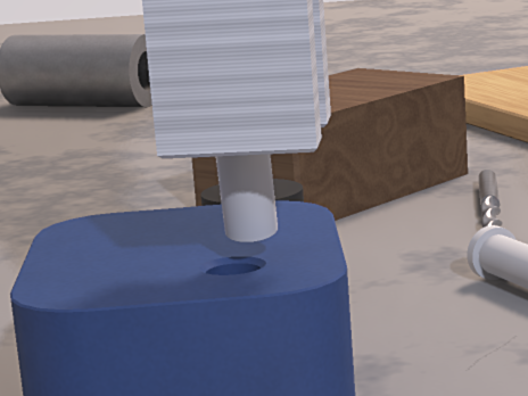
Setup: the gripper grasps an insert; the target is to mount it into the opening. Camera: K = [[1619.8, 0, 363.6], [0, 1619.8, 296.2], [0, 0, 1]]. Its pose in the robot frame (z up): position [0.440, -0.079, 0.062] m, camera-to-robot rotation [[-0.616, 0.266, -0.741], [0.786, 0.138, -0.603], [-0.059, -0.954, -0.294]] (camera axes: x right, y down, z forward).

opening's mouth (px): [232, 265]
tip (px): [251, 229]
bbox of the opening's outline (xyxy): [205, 257, 260, 273]
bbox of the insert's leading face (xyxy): [225, 218, 277, 241]
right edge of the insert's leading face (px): [277, 227]
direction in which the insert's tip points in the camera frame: [0.07, 0.87, 0.48]
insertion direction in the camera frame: [0.06, 0.95, 0.29]
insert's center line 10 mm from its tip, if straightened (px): [245, 161]
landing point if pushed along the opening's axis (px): [253, 259]
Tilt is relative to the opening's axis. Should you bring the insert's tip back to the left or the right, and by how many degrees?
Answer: The left, 2°
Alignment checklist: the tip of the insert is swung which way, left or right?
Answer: right
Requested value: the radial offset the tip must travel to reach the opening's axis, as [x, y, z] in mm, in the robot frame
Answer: [3.8, -0.6, 0.0]
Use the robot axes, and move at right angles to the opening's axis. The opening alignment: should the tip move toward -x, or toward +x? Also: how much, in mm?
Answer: 3.8 mm +x
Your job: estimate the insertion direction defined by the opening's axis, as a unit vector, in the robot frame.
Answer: [0.00, 0.00, -1.00]
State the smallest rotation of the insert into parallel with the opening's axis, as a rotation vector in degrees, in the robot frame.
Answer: [7, -10, 0]
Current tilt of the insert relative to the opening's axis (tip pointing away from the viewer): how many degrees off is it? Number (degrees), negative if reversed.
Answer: 12
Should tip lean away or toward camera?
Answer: toward
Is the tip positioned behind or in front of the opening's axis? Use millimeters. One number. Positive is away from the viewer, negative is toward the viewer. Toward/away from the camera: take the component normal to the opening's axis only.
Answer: 2.4
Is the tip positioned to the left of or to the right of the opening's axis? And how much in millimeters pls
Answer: 3.1 mm right
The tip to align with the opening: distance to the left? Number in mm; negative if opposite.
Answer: 3.1
